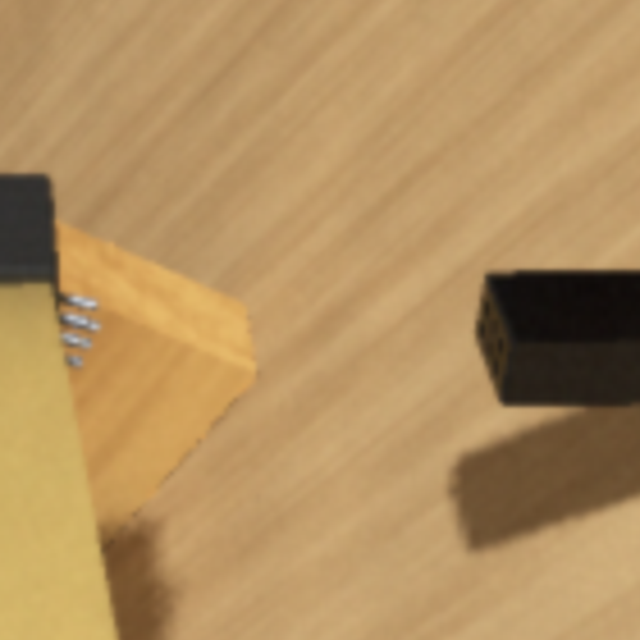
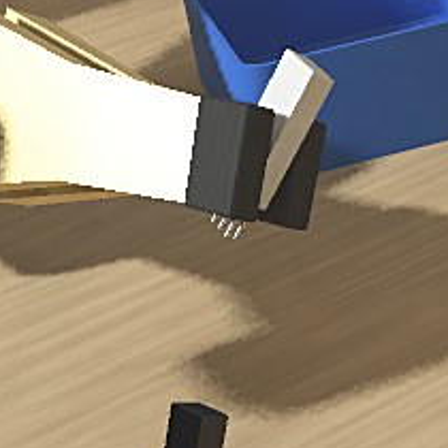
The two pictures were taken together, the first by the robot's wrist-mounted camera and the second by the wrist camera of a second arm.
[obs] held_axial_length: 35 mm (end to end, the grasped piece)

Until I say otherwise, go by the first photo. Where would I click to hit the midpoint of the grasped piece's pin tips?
(89, 333)

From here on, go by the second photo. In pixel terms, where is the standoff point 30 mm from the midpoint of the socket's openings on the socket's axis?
(223, 265)

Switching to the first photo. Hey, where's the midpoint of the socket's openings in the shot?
(491, 338)

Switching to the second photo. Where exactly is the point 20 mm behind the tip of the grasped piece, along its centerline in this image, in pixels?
(272, 138)

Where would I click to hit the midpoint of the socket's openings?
(200, 408)

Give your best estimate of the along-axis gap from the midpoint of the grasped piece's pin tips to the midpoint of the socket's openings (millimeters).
36.8

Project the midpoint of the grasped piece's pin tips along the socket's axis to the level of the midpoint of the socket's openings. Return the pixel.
(195, 408)

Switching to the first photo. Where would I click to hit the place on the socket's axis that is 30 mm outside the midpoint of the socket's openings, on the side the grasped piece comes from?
(163, 342)

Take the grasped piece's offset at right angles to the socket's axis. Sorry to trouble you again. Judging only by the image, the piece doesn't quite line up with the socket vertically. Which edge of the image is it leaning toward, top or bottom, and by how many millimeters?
Top, 0.9 mm

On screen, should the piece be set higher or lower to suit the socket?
lower

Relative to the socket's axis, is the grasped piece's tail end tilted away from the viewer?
yes

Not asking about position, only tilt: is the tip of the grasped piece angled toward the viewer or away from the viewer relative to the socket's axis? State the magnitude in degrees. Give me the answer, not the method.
19.7° toward

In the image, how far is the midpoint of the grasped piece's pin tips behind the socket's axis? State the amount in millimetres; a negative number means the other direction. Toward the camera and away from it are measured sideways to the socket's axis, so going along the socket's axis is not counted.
-0.9

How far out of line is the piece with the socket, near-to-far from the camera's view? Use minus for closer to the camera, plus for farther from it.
-0.9 mm

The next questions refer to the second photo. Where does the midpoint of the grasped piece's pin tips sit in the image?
(224, 229)

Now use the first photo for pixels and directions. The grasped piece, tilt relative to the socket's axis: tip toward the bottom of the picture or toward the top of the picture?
down

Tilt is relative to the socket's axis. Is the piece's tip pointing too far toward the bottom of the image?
Yes

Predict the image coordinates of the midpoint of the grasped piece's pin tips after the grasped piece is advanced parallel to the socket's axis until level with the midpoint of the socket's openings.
(493, 328)

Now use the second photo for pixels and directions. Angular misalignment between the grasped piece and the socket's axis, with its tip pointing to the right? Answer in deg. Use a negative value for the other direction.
-17.9

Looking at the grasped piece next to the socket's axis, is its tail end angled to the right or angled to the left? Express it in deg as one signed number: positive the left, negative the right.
-17.9
